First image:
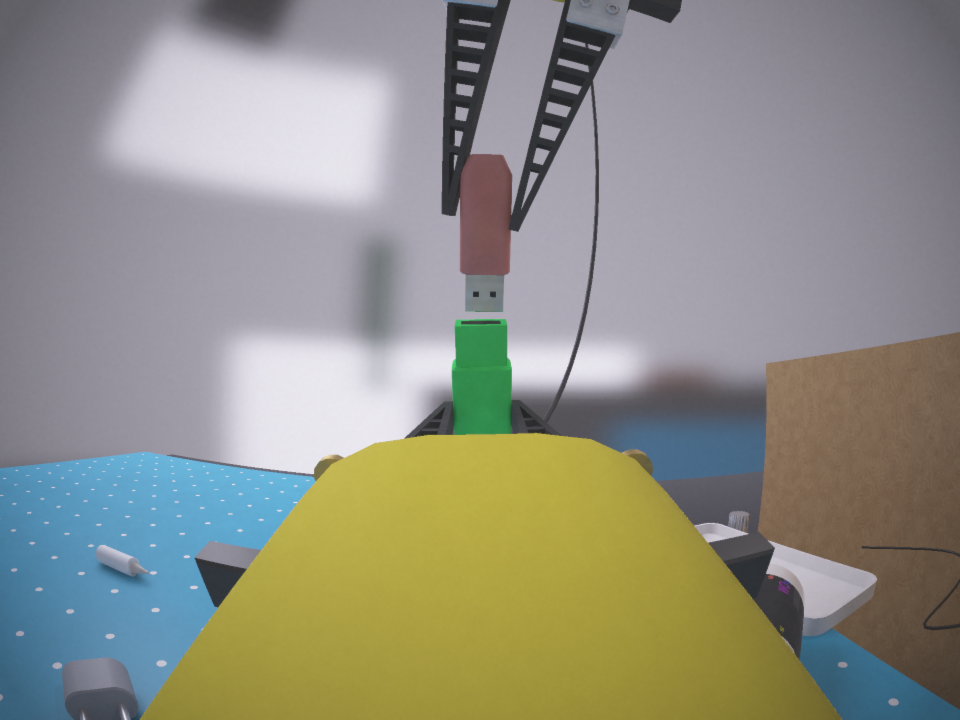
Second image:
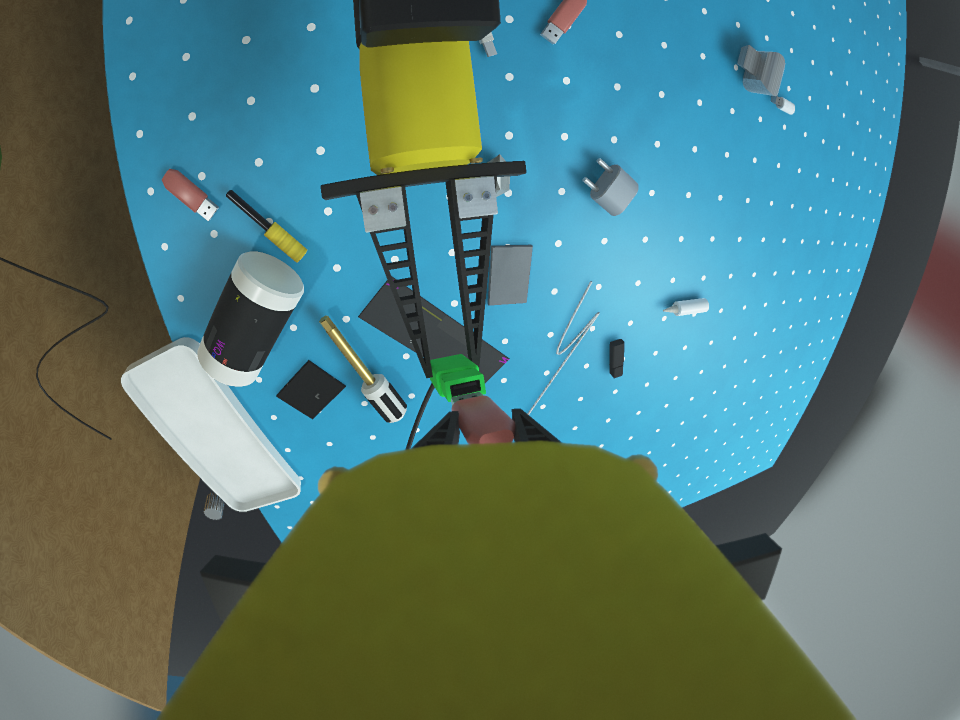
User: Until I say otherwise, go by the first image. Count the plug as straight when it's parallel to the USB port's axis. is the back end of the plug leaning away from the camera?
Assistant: no
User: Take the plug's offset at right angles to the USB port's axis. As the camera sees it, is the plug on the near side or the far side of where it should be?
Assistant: the far side
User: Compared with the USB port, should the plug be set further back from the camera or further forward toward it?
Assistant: Further forward
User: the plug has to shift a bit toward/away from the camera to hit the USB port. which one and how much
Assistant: toward, 3.9 mm
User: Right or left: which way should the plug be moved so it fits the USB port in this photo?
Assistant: left
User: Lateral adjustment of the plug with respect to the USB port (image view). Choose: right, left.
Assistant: Left
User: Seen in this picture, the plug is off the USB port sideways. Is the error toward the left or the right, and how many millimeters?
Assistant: Toward the right, 1.1 mm
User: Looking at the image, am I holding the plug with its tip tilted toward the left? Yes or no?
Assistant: Yes
